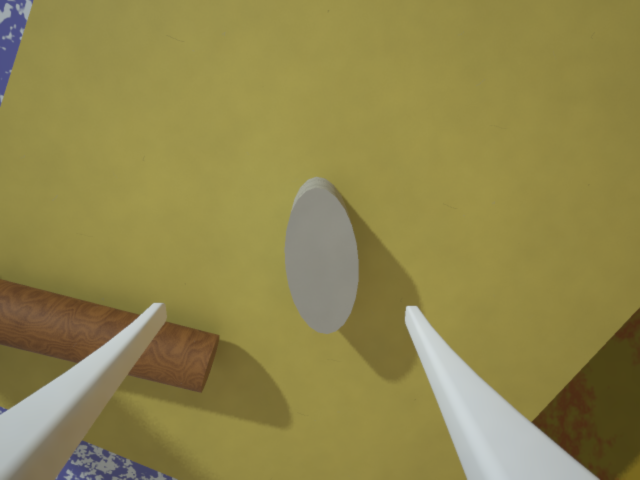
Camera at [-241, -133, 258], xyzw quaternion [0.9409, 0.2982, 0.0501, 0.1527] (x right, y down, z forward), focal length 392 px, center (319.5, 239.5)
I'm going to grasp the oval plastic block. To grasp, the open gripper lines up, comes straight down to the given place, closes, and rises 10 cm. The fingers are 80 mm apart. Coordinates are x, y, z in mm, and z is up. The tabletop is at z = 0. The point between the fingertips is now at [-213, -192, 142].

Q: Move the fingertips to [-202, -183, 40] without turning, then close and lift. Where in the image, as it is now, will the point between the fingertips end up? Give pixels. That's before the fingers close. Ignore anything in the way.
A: [324, 224]

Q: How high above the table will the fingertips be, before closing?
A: 40 mm

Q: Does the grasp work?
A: No

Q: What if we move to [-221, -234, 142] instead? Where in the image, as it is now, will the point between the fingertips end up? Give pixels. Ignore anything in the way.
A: [201, 385]

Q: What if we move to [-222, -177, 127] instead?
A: [291, 247]

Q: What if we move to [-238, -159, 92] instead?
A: [287, 167]

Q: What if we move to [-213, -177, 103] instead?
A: [312, 242]

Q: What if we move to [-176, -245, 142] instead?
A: [288, 461]

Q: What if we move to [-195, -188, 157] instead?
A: [336, 360]

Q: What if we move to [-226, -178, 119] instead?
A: [280, 238]

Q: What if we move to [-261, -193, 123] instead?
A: [176, 220]
